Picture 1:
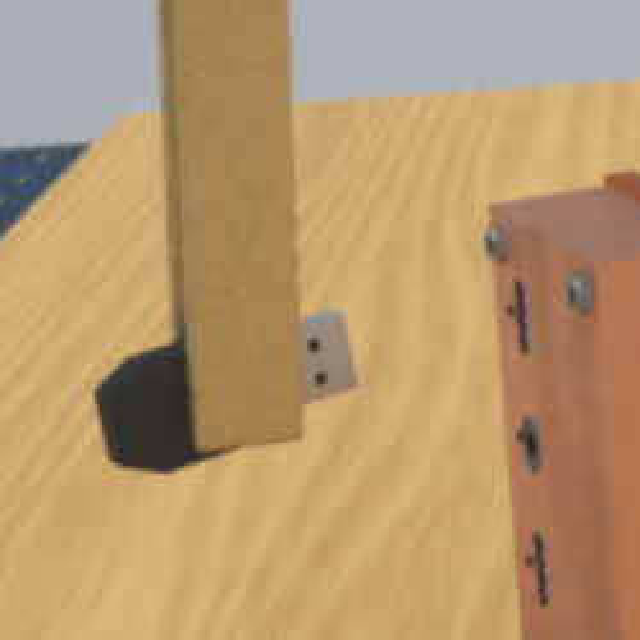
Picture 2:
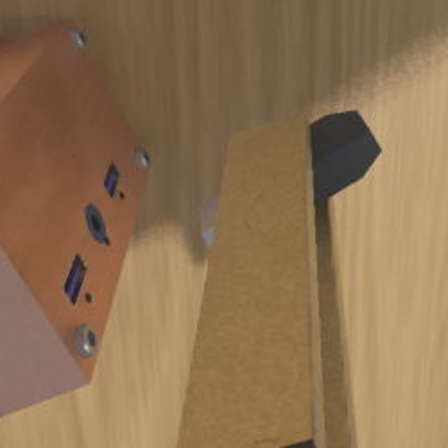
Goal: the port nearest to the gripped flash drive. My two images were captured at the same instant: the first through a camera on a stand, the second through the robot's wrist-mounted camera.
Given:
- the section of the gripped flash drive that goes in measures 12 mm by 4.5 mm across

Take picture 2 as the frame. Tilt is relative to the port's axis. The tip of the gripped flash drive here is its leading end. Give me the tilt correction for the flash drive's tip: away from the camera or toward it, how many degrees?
Away from the camera, 2°
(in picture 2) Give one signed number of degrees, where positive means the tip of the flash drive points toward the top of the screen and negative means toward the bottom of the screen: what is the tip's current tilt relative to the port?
-10
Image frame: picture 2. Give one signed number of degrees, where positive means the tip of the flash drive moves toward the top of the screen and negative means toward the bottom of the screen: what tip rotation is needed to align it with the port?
10
